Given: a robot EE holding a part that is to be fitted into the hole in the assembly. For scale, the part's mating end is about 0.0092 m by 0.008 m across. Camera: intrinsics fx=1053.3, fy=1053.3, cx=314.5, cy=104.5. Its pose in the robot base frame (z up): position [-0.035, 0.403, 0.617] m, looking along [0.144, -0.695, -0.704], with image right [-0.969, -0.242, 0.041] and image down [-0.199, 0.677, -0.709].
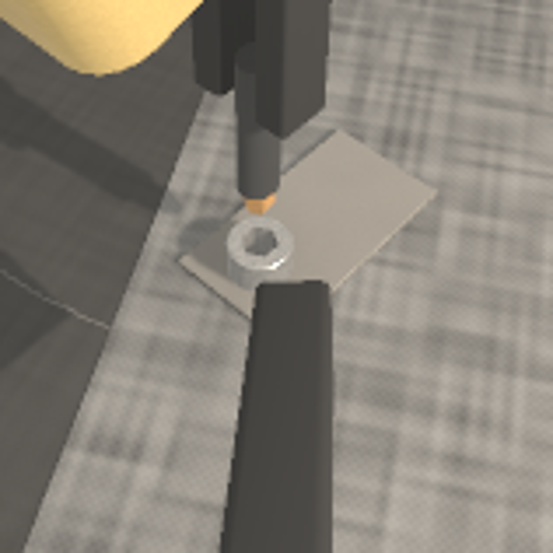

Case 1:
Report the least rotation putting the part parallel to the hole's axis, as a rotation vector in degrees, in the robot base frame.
[0, 0, 0]
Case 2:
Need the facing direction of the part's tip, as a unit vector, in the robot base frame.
[0.00, 0.00, -1.00]
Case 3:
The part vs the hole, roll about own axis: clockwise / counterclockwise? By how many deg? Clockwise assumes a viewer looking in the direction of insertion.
Unclear from this view: probably between 5° clockwise and 26° counterclockwise. A closer look or another angle would help.
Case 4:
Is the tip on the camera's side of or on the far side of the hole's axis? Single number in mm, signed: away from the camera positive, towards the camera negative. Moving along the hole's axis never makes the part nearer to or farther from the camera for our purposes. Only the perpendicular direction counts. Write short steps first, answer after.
Tip at [258, 207], hole at [259, 241]
Gap along the axis ≈ 8.6 mm
Pushed straight in, it lands at [258, 227]
Its miss has a component of 14.3 px away from the camera
Scale that way ≈ 2.88 px/mm
Offset = 14.3 / 2.88 = 5.0 mm
So: 5.0
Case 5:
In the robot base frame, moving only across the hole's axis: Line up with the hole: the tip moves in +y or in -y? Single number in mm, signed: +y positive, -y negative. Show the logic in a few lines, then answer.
Move right ≈ 0.4 mm, along [-0.96, -0.27, 0.00]
Move away from the camera ≈ -5.0 mm, along [0.27, -0.96, 0.00]
y: 0.4 × -0.27 + -5.0 × -0.96 = 4.7 mm
So: 4.7
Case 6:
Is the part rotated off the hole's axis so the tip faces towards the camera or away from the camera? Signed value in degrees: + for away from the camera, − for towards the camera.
0
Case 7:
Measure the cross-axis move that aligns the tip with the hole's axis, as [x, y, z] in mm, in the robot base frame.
[-1.7, 4.7, 0.0]
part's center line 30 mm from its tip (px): [258, 130]
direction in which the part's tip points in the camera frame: [-0.04, 0.71, 0.70]
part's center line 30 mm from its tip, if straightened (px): [258, 130]
